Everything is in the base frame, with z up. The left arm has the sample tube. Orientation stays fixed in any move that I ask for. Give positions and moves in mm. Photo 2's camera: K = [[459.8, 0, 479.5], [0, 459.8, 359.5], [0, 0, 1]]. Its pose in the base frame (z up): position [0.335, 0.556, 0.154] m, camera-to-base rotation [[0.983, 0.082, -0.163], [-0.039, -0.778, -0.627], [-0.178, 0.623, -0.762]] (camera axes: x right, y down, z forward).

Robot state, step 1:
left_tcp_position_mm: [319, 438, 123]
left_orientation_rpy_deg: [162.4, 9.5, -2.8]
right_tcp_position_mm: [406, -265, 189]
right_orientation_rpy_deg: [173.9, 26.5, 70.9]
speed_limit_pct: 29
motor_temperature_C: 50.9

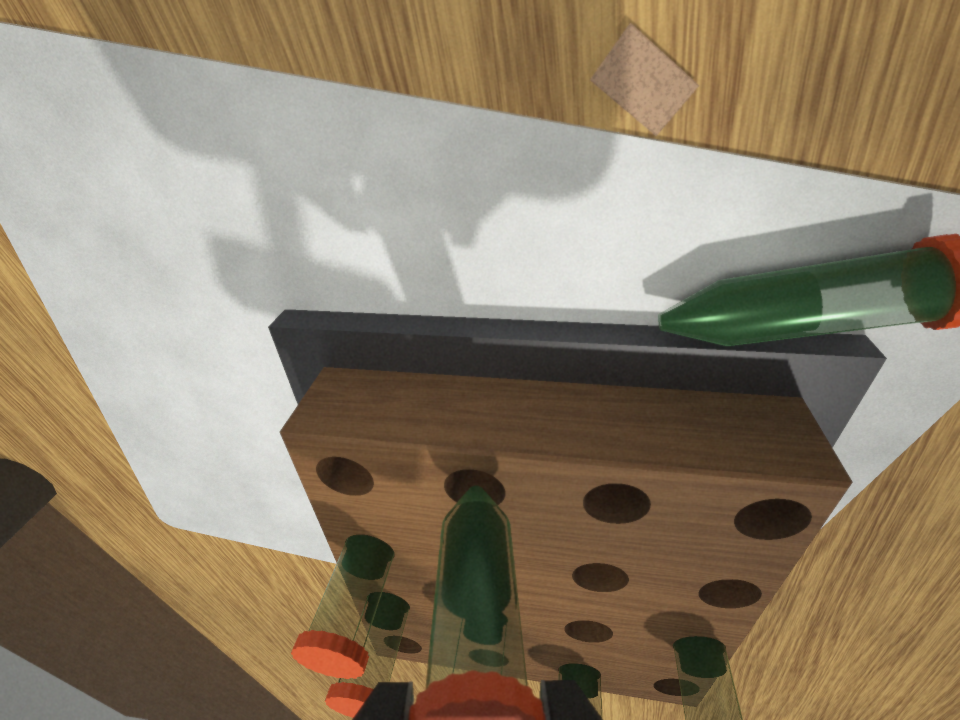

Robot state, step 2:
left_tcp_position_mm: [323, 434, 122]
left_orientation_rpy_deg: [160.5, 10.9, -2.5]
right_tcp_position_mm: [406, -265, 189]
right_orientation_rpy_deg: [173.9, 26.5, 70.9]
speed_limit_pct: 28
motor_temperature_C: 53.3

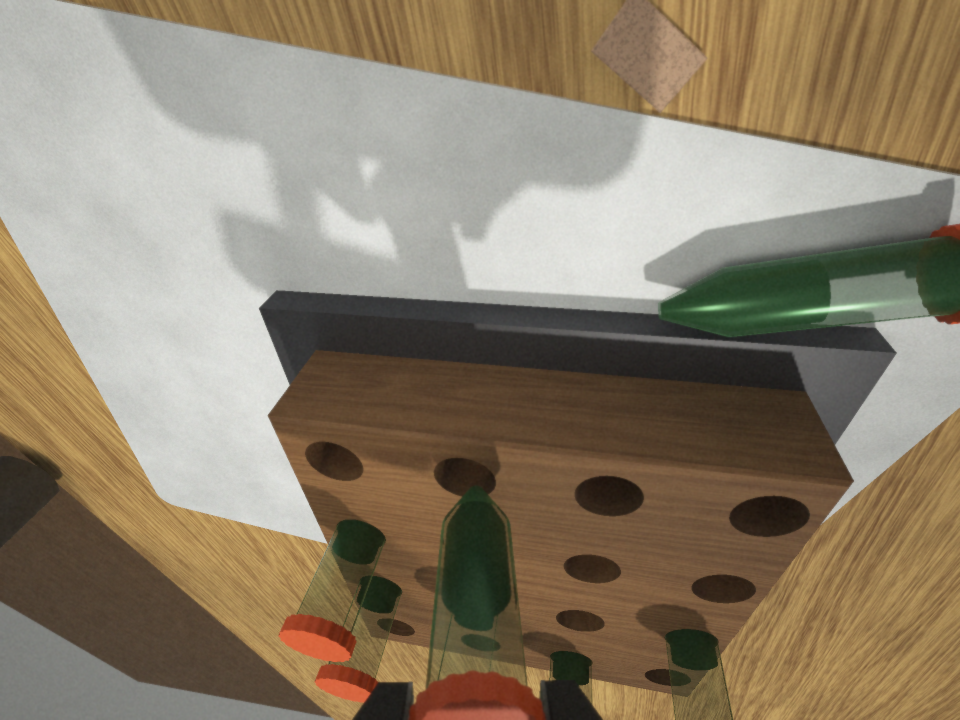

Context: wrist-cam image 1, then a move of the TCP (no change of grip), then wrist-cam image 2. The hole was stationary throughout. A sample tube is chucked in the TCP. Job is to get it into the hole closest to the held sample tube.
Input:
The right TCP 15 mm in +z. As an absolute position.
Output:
[406, -265, 204]
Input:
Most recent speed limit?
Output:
28%
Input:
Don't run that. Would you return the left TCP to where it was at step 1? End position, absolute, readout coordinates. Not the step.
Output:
[319, 438, 123]
